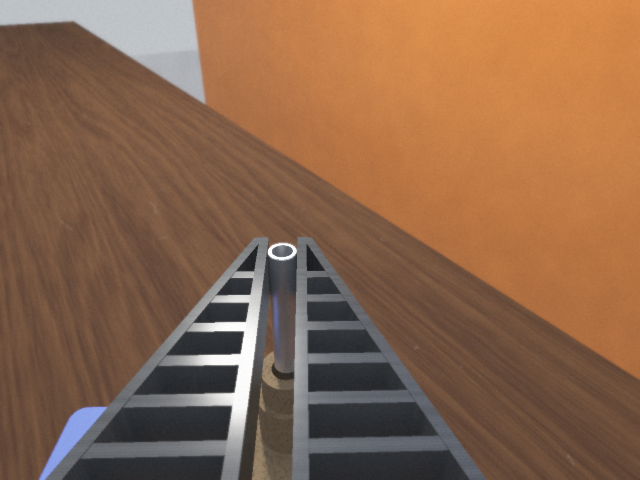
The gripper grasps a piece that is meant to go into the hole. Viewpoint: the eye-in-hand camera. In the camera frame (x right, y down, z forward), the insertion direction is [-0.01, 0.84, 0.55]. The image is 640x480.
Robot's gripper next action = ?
It's lined up and straight, so push it straight in.

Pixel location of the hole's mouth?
[286, 367]

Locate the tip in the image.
[286, 363]

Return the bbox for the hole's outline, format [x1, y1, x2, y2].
[271, 356, 302, 380]

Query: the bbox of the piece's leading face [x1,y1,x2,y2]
[274, 353, 299, 373]

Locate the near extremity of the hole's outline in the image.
[287, 380]

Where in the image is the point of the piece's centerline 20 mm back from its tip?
[285, 321]

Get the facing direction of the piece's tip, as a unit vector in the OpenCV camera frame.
[-0.01, 0.84, 0.55]

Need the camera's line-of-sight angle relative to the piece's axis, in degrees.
41

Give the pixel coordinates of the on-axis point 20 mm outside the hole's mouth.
[285, 326]

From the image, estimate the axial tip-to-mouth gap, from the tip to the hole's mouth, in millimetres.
2.1

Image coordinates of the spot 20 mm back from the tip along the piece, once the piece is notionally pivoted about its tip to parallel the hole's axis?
[285, 321]

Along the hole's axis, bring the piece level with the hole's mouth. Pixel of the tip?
[287, 367]
